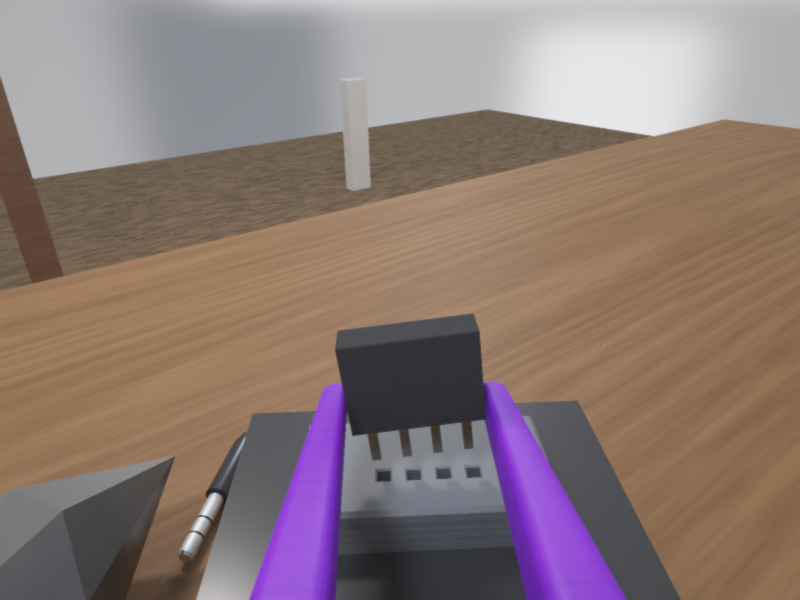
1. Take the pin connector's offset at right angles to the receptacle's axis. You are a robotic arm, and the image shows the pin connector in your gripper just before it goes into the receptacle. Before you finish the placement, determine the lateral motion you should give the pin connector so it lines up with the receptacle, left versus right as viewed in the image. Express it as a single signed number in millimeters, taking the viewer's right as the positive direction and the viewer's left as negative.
+1.7 mm
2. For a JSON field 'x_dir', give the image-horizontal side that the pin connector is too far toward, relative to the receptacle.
left
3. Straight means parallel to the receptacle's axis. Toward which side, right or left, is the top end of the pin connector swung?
left
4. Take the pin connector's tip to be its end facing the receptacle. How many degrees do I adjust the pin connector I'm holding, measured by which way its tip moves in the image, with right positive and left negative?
-6°
